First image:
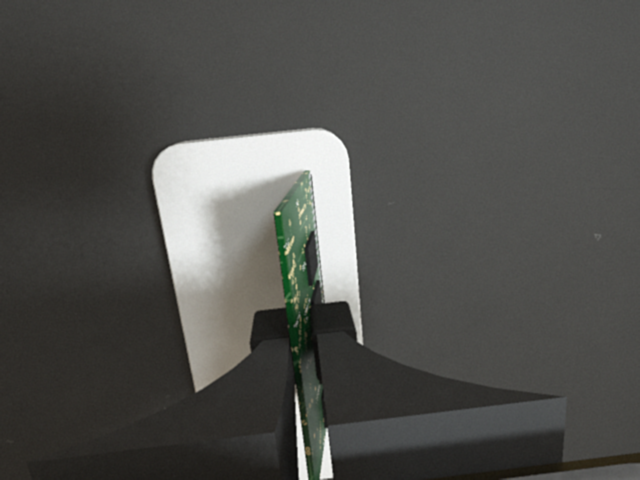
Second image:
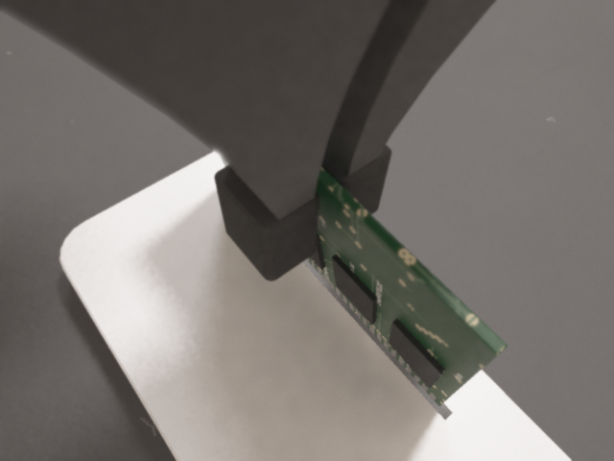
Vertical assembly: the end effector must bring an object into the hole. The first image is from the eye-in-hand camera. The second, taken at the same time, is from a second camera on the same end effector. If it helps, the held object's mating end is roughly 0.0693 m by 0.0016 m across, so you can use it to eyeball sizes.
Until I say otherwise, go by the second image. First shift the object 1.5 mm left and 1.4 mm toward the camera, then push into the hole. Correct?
No. That move goes the wrong way. Swing the object's rear end 6° right and 7° away from the camera, pivoting on its leading end. Shift the object 1.5 mm right and 1.4 mm toward the camera. Then push it straight in.
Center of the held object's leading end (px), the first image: (319, 286)
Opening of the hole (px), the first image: (320, 289)
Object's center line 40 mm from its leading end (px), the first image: (299, 361)
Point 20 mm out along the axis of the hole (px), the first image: (324, 319)
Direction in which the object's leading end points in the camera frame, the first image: [0.11, -0.32, 0.94]
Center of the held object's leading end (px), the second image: (321, 270)
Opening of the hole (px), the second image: (327, 282)
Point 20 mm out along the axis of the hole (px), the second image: (333, 231)
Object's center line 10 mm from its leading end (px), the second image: (317, 251)
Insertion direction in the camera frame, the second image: [-0.02, 0.55, 0.84]
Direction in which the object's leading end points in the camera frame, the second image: [0.11, 0.45, 0.89]
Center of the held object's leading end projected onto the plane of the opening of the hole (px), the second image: (320, 276)
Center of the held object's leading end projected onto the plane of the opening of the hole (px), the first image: (319, 283)

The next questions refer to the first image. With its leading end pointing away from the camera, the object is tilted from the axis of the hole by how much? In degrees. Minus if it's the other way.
0
